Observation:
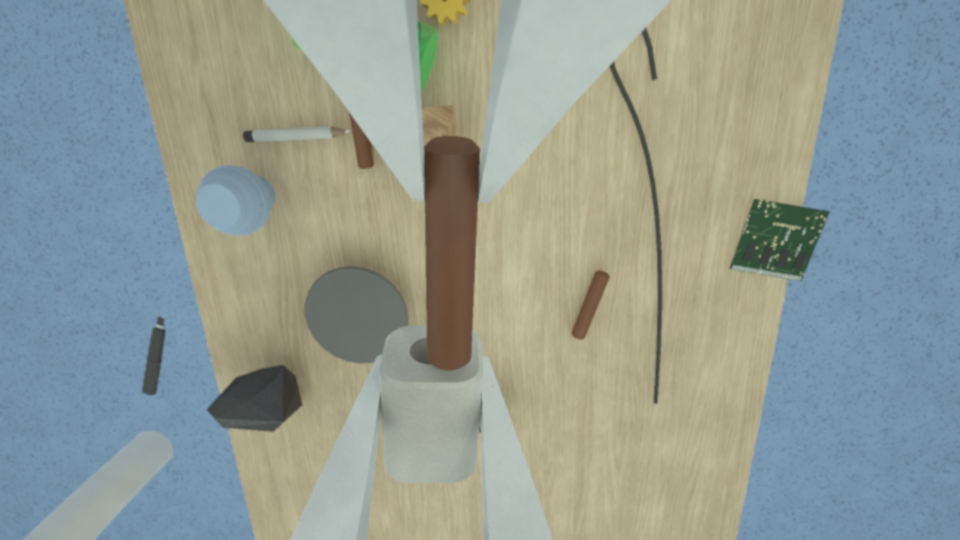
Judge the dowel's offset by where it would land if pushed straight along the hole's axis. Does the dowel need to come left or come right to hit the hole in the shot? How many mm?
Left, 5 mm
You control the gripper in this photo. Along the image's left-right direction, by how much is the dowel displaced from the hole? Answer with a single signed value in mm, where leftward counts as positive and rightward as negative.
-5 mm
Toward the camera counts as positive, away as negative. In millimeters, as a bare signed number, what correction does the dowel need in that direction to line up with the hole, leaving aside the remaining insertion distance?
-7
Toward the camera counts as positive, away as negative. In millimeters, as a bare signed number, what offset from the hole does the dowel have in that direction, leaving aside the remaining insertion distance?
7
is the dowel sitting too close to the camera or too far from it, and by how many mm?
too close to the camera, 7 mm
